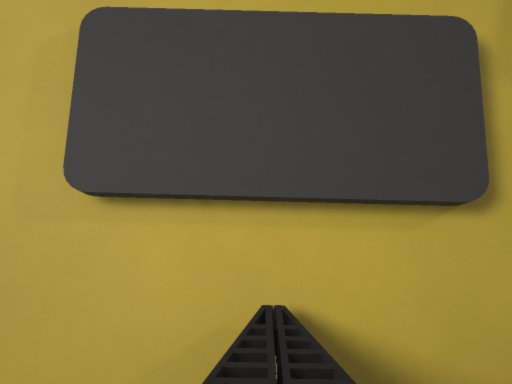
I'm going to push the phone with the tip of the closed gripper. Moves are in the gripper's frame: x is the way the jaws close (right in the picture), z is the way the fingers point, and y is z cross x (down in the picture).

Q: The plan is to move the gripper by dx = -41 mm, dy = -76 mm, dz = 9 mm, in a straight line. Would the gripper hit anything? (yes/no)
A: no

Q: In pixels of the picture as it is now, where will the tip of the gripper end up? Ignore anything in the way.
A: (153, 100)

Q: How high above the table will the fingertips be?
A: 36 mm
